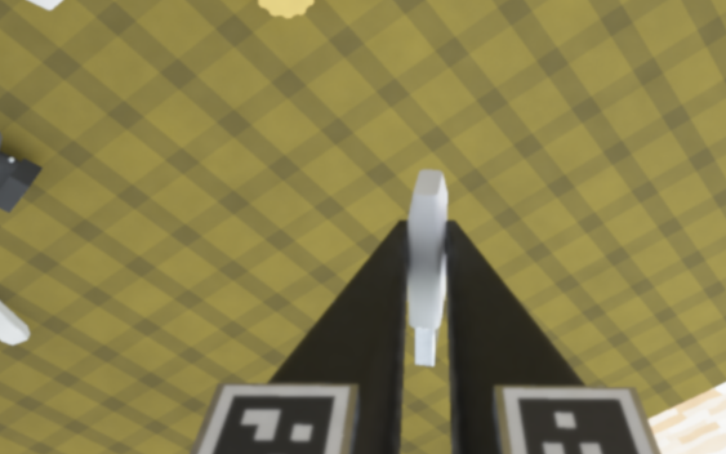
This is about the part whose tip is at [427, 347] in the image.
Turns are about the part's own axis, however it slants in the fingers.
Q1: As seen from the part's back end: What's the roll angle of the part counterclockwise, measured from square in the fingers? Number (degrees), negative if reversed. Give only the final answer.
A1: -7
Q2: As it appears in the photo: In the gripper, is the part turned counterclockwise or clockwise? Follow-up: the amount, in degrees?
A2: Clockwise, 7°
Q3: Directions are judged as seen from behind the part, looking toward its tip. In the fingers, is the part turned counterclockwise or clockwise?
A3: Clockwise
